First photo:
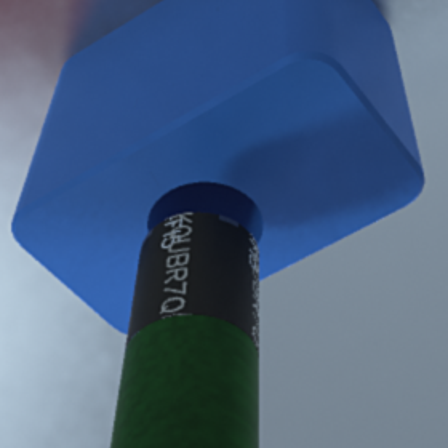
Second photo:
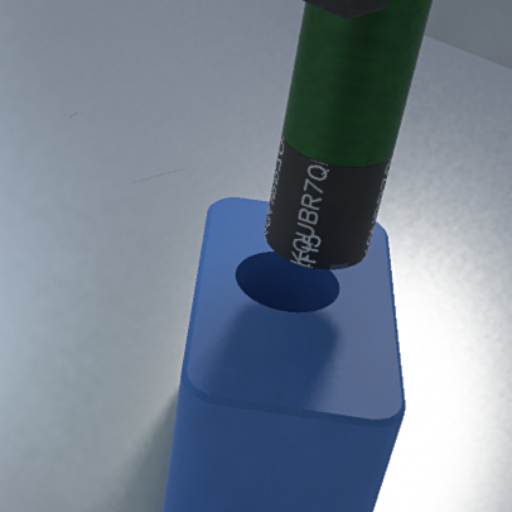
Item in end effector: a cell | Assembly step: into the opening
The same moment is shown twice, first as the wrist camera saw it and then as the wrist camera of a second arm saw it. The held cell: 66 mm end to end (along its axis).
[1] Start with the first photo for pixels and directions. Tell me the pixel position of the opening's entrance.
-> (205, 226)

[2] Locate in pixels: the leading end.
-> (200, 255)

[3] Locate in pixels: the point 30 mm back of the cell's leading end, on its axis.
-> (186, 430)

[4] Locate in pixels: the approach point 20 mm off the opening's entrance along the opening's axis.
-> (198, 322)

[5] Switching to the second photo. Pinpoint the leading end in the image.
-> (315, 241)

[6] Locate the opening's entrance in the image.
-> (287, 280)

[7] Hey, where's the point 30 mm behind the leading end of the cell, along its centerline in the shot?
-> (351, 78)

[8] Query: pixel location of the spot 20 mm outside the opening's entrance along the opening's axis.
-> (307, 184)

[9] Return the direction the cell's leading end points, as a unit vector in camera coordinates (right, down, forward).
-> [-0.10, 0.78, 0.62]

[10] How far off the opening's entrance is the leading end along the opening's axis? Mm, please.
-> 10.3 mm

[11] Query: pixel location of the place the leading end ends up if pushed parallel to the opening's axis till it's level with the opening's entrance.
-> (305, 289)

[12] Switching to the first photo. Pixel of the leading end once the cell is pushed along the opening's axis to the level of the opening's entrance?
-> (203, 208)

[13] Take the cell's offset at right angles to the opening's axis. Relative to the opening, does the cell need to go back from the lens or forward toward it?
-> Back from the lens, 3.8 mm.

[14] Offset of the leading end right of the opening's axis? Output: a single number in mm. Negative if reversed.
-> -0.5

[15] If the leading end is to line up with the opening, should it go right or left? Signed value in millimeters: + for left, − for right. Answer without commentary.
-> -0.5

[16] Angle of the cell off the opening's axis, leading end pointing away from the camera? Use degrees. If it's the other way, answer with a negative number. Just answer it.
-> 0

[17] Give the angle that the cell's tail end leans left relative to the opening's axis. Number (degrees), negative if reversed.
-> 0

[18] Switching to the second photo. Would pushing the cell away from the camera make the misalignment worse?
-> No

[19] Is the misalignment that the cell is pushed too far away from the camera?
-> No

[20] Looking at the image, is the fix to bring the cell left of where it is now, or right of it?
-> The fix is to bring it left.

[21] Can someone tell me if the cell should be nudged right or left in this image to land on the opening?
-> It should be nudged left.
